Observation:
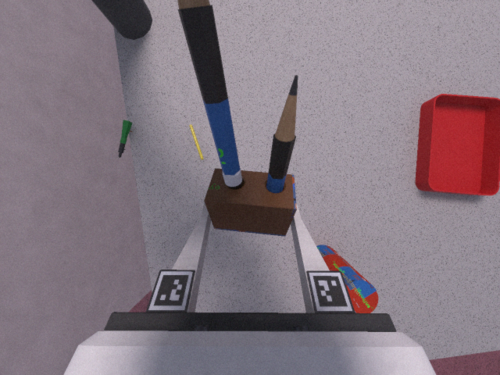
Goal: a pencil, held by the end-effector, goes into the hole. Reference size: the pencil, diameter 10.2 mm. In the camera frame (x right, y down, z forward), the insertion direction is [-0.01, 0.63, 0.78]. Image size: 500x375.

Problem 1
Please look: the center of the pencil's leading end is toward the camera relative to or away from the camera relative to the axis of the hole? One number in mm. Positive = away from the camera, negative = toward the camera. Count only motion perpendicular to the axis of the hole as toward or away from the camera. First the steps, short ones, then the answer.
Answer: Leading end at (233, 181), hole at (235, 181)
Gap along the axis ≈ 3.8 mm
Pushed straight in, it lands at (234, 185)
Its miss has a component of 3.9 px toward the camera
Scale that way ≈ 1.25 px/mm
Offset = 3.9 / 1.25 = 3.1 mm
Answer: -3.1
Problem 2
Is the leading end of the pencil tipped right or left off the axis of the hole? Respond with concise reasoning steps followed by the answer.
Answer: Leading end at (233, 181)
50 mm back along its center line: (212, 85)
If it were straight, that would be at (224, 88)
The difference has a component of 11.7 px left
At about 2.82 px/mm, that's 11.7 / 2.82 = 4.1 mm
Its tail end leans asin(4.1 / 50) = 5° that way, so its leading end points right
Answer: right
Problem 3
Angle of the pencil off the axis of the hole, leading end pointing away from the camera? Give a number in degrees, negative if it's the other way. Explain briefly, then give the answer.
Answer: Leading end at (233, 181)
50 mm back along its center line: (212, 85)
If it were straight, that would be at (224, 88)
The difference has a component of 3.8 px away from the camera
At about 1.11 px/mm, that's 3.8 / 1.11 = 3.4 mm
Its tail end leans asin(3.4 / 50) = 4° that way, so its leading end points toward the camera
Answer: -4
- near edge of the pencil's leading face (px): (234, 186)
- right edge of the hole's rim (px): (244, 180)
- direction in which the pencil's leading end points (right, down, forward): [0.08, 0.67, 0.74]
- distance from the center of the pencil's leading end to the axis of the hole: 3.3 mm
